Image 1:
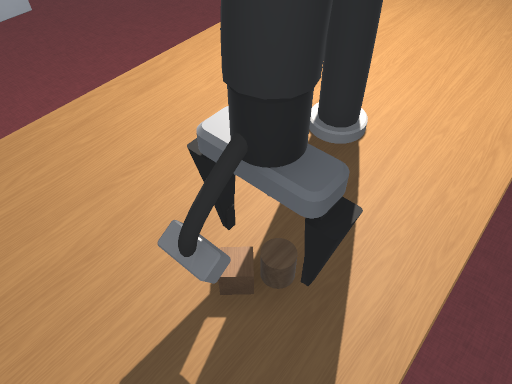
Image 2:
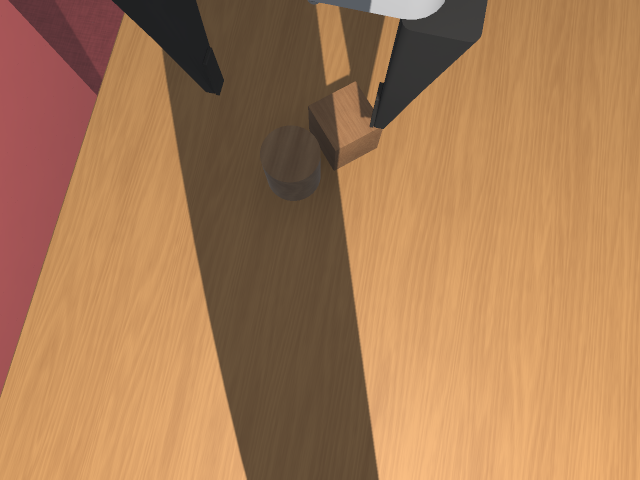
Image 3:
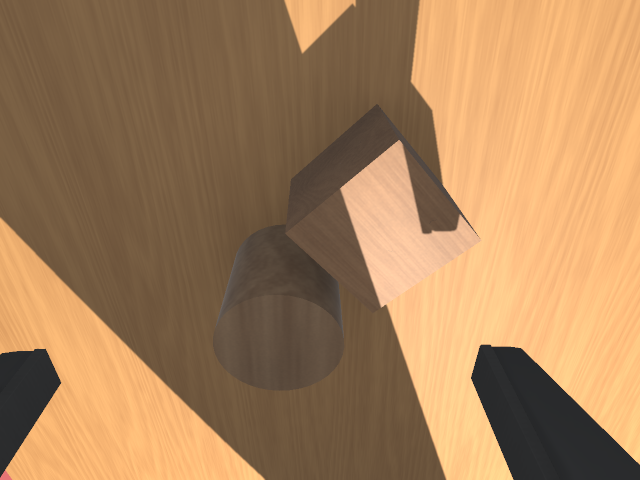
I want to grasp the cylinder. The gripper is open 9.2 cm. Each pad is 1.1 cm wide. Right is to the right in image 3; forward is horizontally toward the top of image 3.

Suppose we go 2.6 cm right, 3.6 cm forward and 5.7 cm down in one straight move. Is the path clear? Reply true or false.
true
